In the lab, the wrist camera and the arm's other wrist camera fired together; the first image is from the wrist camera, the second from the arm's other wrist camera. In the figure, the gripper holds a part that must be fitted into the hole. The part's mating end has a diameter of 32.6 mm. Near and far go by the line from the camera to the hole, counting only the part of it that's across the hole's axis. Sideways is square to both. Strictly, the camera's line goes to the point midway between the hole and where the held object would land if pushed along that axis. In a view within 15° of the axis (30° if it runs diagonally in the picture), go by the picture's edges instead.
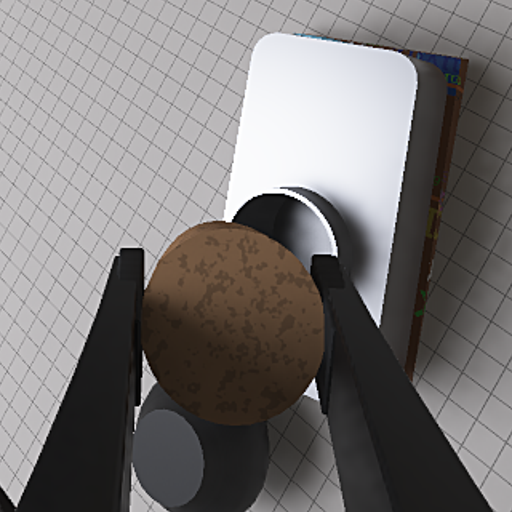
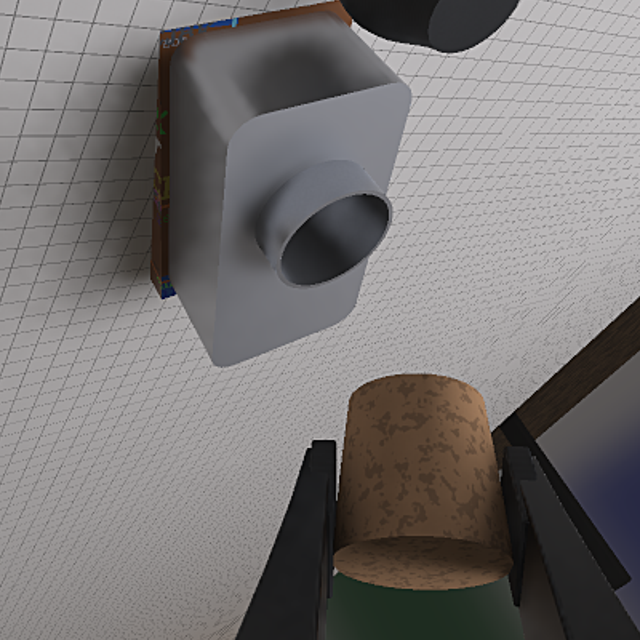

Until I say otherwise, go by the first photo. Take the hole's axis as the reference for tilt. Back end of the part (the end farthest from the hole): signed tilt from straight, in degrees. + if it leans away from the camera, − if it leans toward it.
-31°
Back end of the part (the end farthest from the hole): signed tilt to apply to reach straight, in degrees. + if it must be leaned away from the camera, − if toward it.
31°
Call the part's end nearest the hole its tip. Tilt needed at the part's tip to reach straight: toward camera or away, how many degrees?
Toward, 31°
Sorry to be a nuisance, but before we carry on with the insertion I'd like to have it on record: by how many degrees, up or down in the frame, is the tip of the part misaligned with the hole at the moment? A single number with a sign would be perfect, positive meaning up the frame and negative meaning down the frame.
+11°
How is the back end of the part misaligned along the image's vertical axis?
Tilted down
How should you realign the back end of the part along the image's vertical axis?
Tilt it up
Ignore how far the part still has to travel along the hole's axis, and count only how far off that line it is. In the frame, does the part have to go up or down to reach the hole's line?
It has to go up in the frame.
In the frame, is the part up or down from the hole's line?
It's down from the line in the frame.
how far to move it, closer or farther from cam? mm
farther, 7 mm
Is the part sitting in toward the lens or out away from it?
in
